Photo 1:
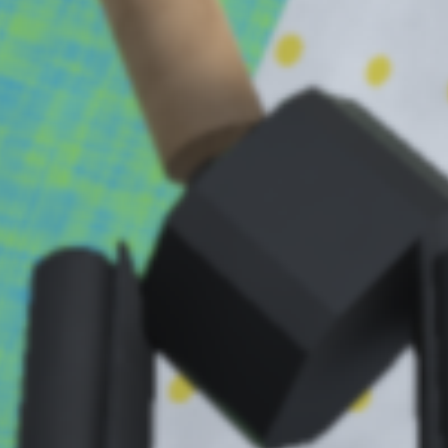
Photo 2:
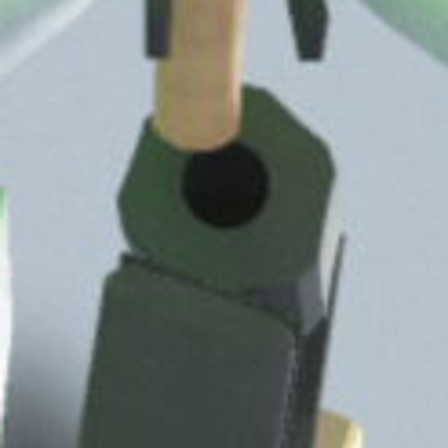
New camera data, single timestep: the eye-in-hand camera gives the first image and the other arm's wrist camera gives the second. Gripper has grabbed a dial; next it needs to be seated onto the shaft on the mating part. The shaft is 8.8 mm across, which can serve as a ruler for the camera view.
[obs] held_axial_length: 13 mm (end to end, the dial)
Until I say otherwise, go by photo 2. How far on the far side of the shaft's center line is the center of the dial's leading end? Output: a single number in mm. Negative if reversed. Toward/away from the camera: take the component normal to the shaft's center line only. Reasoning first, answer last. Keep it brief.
Photo 2: leading end at (225, 183), shaft at (195, 130)
Photo 1: leading end at (243, 208), shaft at (225, 169)
Let g be the gap along the axis, d the offset away from photo 2's camera, and s the offset to the right in photo 2
s ≈ 3.4 mm
In photo 2 it looks 4.7 mm out along the axis: 0.78 g - 0.62 d + 0.01 s = 4.7
In photo 1 it looks 0.2 mm across the axis (right is positive): 0.92 d + 0.39 s = 0.2
Solving: g = 5.0 mm, d = -1.2 mm
=> -1.2
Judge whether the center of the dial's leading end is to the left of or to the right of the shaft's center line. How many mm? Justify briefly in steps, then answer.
Leading end at (225, 183), shaft at (195, 130)
Gap along the axis ≈ 5.0 mm
Pushed straight on, it lands at (227, 141)
Its miss has a component of 33.2 px to the right
Scale that way ≈ 9.89 px/mm
Offset = 33.2 / 9.89 = 3.4 mm
=> right, 3.4 mm
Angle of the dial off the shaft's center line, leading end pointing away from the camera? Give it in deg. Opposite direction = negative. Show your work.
Leading end at (225, 183)
10 mm back along its center line: (234, 228)
If it were straight, that would be at (221, 263)
The difference has a component of 29.5 px further from the camera
At about 7.38 px/mm, that's 29.5 / 7.38 = 4.0 mm
Its rear end leans asin(4.0 / 10) = 24° that way, so its leading end points nearer to the camera
=> -24
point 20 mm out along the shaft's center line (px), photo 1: (323, 414)
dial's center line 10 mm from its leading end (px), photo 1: (345, 299)
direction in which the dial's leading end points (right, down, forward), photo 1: [-0.73, -0.59, 0.36]
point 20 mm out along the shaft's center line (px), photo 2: (188, 289)
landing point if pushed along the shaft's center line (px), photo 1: (220, 149)
